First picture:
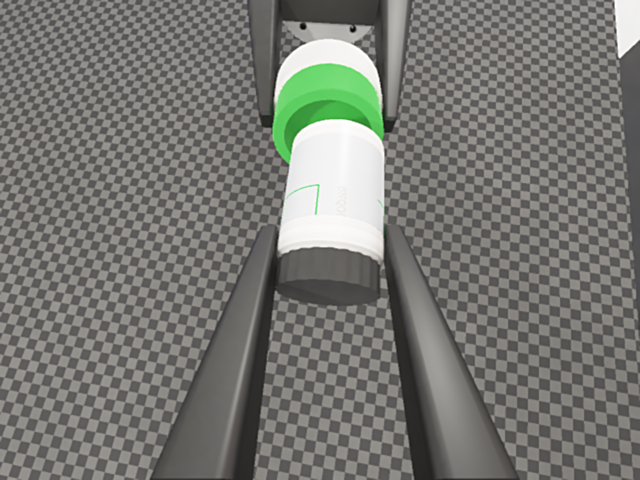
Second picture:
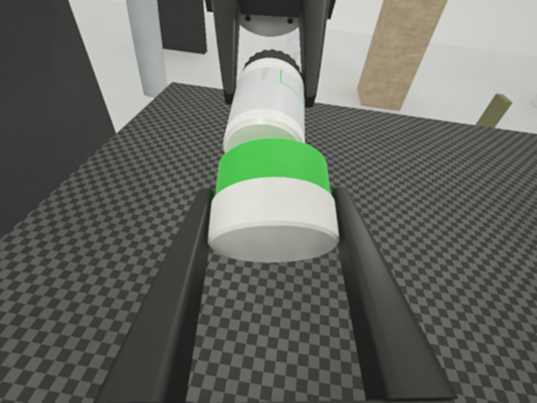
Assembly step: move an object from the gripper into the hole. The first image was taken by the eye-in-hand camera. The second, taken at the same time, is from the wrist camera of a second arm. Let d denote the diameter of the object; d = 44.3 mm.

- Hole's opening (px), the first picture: [328, 138]

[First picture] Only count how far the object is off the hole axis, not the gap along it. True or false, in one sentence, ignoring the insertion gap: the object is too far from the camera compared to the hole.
False, it is not too far from the camera.

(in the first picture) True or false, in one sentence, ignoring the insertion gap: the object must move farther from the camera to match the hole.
True, it must move farther from the camera.
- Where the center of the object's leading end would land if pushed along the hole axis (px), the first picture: [337, 135]
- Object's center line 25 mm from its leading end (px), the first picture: [334, 193]
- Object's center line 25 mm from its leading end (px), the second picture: [266, 123]

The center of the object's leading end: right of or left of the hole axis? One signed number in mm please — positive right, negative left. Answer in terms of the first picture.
5.0

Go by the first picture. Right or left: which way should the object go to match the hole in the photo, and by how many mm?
Left, 5.0 mm
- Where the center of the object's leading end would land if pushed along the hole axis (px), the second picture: [263, 169]
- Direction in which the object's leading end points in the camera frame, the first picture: [0.08, -0.90, 0.42]
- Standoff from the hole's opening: 10.3 mm
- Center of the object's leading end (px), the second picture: [263, 153]
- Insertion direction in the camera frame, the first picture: [0.00, -0.83, 0.55]

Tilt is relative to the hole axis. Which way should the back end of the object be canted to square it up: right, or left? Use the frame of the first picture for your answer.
It should be canted right.

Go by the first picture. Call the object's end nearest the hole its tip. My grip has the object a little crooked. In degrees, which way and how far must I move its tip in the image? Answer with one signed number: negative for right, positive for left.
5°
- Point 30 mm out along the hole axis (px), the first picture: [328, 182]
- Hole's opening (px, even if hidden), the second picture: [272, 171]

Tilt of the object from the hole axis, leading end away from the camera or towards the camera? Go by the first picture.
Towards

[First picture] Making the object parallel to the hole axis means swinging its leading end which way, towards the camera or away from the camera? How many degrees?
9° away
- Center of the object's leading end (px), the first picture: [338, 149]

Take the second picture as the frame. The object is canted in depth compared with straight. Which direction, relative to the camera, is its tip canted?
Toward the camera
